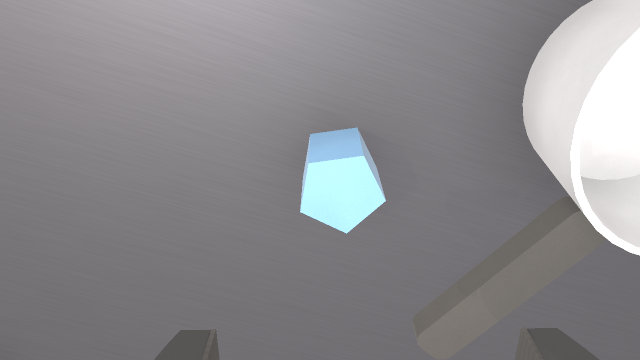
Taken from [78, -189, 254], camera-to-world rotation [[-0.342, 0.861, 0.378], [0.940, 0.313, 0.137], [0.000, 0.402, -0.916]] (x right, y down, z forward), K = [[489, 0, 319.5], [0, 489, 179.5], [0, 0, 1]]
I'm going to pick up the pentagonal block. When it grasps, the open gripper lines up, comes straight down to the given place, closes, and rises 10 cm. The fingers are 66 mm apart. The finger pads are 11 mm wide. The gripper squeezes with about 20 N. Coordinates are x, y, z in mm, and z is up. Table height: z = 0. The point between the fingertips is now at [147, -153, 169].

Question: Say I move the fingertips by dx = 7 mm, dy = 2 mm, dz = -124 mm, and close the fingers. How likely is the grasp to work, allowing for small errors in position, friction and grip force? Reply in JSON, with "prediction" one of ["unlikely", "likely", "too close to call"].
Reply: {"prediction": "unlikely"}

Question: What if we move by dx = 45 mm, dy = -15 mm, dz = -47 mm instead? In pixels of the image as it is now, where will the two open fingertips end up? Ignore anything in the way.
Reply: [168, 333] and [362, 332]

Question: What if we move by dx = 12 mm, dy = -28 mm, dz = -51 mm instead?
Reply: [154, 236] and [362, 235]

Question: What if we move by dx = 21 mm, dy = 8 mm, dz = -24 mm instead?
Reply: [243, 348] and [475, 346]
